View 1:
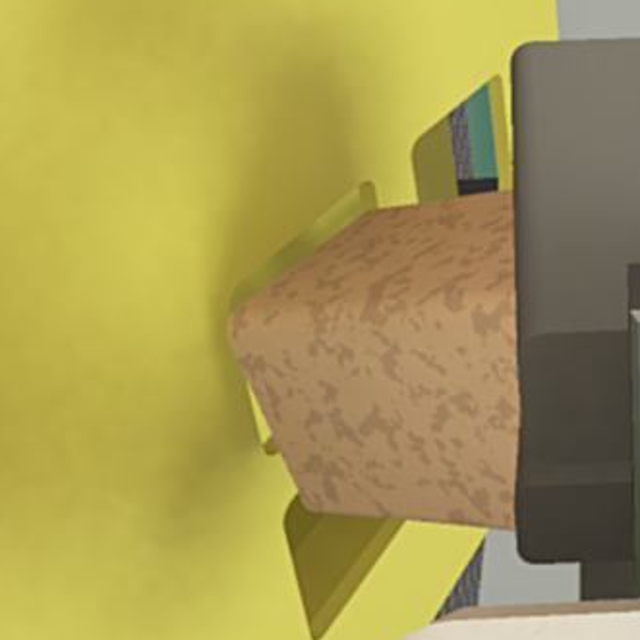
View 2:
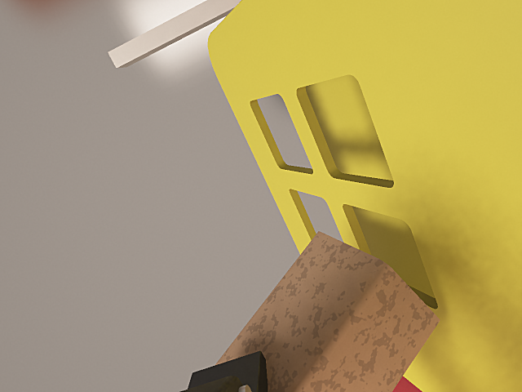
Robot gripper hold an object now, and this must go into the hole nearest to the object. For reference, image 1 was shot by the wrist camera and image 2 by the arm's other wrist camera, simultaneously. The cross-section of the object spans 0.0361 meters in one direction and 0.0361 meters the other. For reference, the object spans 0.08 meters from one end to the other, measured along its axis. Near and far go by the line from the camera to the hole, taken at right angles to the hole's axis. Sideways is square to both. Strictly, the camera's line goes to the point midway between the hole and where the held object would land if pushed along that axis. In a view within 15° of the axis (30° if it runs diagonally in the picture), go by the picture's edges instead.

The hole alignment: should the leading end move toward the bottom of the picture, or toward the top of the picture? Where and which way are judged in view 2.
Up
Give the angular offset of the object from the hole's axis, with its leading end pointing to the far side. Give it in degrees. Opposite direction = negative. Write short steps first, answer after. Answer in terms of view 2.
If it were straight, the object would be seen about 67° from end-on
It's seen about 80° from end-on
Its rear end leans 80 - 67 = 13° to the far side, so its leading end points to the near side
Answer: -13
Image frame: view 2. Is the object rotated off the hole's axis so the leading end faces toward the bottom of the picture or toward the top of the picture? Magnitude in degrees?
16° up
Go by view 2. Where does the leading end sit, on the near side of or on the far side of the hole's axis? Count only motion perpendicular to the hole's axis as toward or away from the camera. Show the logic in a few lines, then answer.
View 2: leading end at (375, 273), hole at (386, 252)
View 1: leading end at (347, 348), hole at (323, 311)
Let g be the gap along the axis, d the offset away from view 2's camera, and s the offset downward in view 2
s ≈ 3.4 mm
In view 2 it looks 7.2 mm out along the axis: 0.9 g + 0.44 d - 0.01 s = 7.2
In view 1 it looks 4.4 mm across the axis (down is positive): -1.0 d - 0.06 s = 4.4
Solving: g = 10.3 mm, d = -4.6 mm
Answer: Near side
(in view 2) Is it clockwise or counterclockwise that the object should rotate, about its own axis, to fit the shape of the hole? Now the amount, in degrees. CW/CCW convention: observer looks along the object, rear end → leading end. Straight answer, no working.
3° counterclockwise
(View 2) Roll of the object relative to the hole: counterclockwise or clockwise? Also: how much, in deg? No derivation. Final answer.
3° clockwise
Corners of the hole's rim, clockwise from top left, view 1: (225, 294), (373, 173), (398, 324), (267, 465)
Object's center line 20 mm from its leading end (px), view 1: (432, 345)
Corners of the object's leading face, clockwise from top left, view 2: (315, 229), (386, 262), (443, 323), (367, 280)
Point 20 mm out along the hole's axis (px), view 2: (344, 283)
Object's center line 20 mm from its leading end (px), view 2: (340, 320)
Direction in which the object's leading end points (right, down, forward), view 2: [0.63, -0.76, 0.16]
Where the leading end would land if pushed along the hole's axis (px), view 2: (397, 257)
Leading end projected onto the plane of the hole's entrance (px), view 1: (301, 333)
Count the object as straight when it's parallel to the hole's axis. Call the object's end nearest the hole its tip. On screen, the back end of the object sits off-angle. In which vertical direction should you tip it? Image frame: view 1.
Down
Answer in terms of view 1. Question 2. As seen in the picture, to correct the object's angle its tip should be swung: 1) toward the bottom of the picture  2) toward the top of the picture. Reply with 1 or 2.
2
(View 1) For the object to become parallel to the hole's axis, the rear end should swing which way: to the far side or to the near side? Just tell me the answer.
Far side
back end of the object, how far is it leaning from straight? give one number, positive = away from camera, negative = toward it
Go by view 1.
-16°
